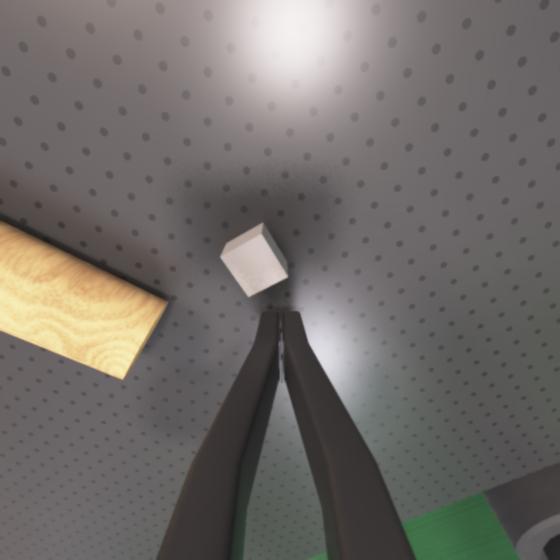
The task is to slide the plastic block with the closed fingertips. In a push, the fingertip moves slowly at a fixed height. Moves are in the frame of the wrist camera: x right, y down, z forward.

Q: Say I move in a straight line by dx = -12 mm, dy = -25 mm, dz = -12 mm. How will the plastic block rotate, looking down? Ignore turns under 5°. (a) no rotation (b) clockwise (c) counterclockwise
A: b
